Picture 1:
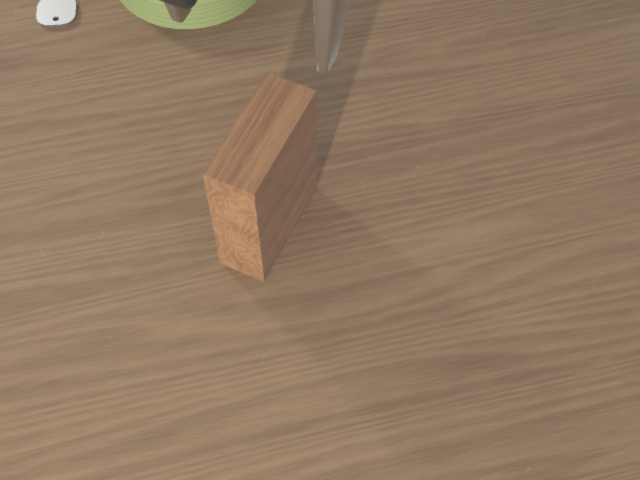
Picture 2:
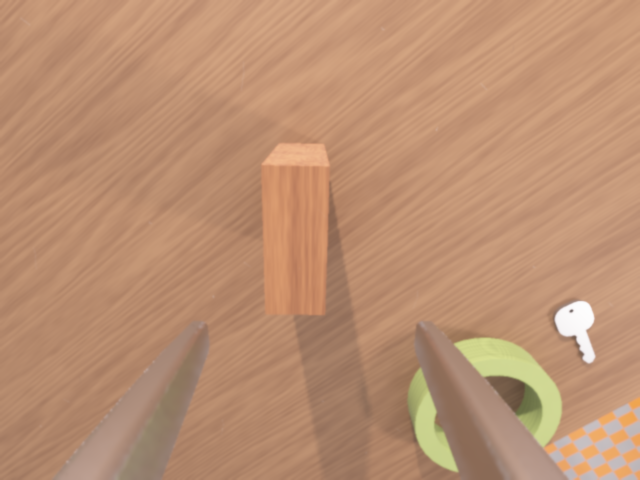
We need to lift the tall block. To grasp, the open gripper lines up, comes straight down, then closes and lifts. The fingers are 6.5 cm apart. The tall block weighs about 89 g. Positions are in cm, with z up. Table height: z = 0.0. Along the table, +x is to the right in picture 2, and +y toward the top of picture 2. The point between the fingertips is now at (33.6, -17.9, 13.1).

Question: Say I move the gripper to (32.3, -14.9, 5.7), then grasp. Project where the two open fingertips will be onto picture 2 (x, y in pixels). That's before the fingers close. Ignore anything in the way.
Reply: (217, 190) and (355, 191)

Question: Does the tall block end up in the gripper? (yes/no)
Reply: yes
